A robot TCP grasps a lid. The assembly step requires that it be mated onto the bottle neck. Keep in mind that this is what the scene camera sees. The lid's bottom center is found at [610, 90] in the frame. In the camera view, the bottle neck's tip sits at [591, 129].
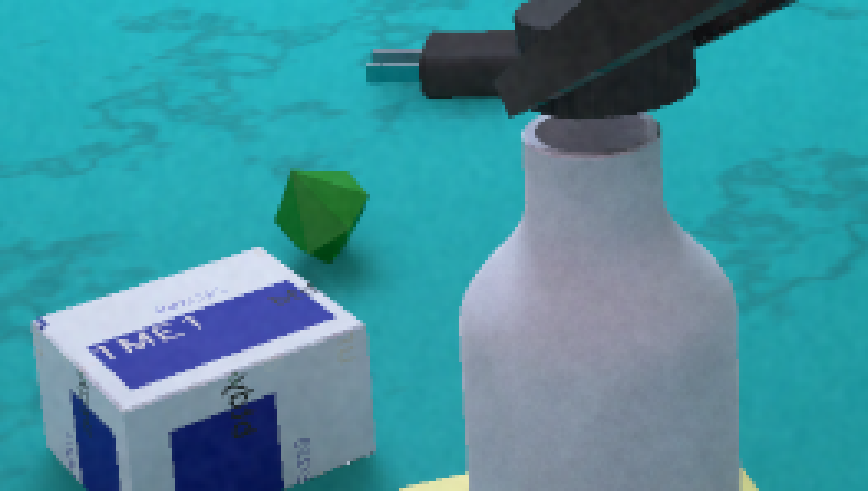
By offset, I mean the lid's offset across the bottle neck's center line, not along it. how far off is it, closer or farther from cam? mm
closer, 3.3 mm
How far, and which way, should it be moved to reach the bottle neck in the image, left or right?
3.6 mm left
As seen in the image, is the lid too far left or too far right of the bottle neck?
Too far right
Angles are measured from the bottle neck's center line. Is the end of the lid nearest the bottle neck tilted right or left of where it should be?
right
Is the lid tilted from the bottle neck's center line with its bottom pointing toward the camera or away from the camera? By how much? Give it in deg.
Toward, 4°
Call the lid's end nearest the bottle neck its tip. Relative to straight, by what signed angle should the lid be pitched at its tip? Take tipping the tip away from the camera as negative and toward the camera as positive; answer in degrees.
-4°
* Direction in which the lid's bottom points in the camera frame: [0.08, 0.97, 0.21]
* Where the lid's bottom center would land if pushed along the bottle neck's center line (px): [611, 135]
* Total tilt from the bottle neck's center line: 5°
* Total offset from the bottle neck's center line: 4.9 mm
